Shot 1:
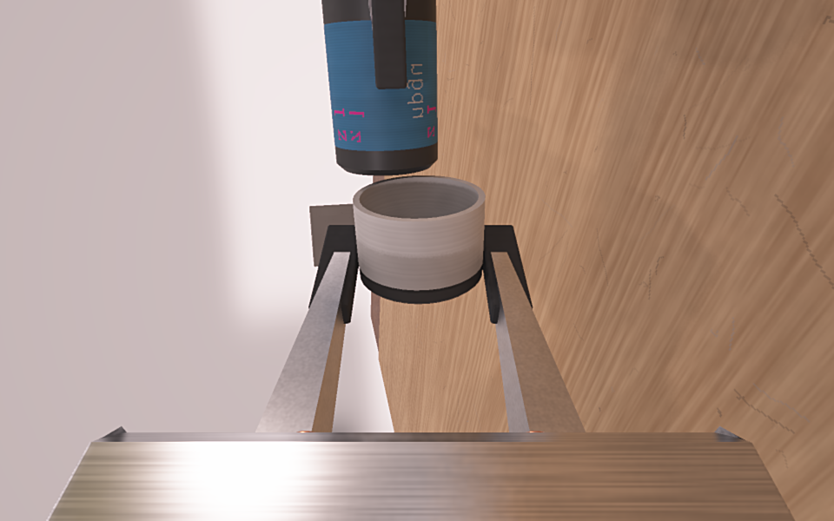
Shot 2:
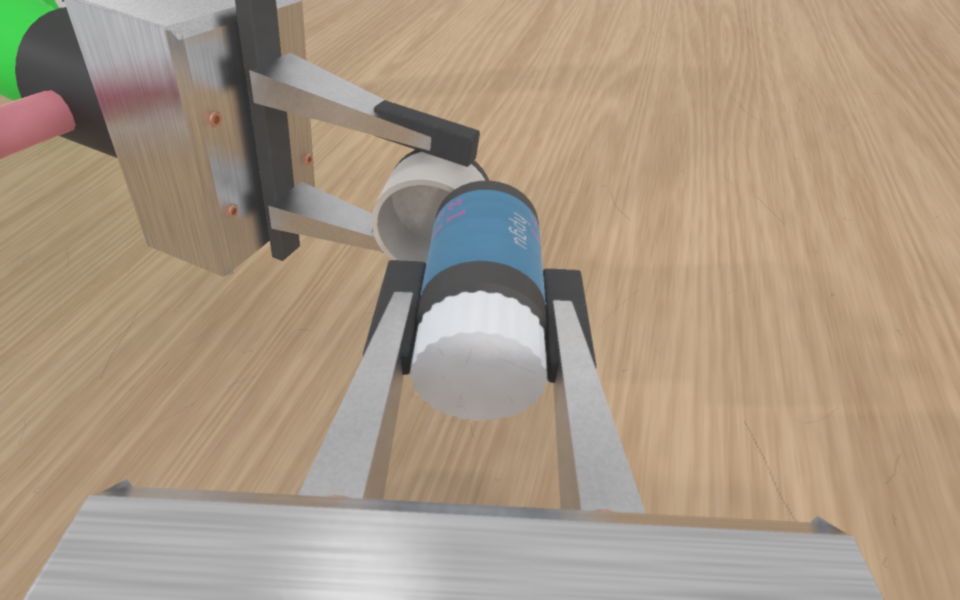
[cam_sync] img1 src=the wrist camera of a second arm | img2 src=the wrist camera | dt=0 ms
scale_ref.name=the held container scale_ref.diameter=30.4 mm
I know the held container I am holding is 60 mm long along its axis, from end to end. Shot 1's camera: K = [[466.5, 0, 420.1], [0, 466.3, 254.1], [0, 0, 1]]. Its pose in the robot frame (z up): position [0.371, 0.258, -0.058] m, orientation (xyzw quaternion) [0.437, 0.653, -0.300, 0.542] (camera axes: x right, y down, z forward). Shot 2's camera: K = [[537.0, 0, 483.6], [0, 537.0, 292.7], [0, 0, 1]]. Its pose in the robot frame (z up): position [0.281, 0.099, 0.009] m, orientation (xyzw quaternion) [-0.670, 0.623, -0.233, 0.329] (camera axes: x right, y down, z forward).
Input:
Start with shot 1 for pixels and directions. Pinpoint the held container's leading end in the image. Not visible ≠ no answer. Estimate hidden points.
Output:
(387,166)
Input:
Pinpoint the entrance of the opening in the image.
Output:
(418,195)
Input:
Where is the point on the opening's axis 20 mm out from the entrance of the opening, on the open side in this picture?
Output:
(416,120)
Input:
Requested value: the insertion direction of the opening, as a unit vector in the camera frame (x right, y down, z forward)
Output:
[0.03, 0.89, 0.46]
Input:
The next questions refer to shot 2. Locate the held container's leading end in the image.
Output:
(487,222)
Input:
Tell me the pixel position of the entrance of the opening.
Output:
(427,231)
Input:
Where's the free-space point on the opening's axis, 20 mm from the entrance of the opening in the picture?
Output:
(413,270)
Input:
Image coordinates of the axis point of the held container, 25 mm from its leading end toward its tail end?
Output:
(484,275)
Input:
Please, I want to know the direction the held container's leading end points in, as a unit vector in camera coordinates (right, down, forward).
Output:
[0.03, -0.65, 0.76]
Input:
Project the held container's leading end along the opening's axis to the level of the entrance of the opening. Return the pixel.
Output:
(488,217)
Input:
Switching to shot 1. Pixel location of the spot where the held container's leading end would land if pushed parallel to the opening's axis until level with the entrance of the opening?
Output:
(388,176)
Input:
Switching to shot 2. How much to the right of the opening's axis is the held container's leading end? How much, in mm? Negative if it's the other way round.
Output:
16.5
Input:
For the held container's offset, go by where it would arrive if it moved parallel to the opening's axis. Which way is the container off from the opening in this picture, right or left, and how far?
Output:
Right, 16.5 mm
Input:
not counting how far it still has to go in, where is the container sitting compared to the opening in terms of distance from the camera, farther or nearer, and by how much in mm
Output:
nearer, 11.4 mm
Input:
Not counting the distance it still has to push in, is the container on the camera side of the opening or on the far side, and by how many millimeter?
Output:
On the camera side, 11.4 mm.
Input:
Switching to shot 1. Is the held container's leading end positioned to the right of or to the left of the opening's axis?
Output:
left
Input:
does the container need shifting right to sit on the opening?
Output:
yes
